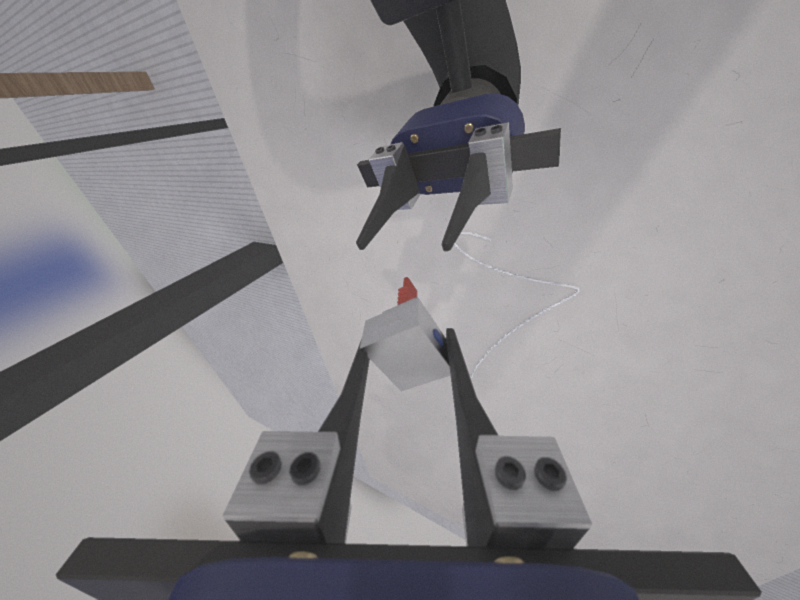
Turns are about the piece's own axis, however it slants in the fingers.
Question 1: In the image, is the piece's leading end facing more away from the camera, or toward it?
away

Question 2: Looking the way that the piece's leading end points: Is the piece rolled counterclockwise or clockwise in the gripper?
counterclockwise

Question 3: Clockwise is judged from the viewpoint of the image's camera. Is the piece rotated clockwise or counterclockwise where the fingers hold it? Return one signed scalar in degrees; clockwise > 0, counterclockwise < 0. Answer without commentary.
-30.1
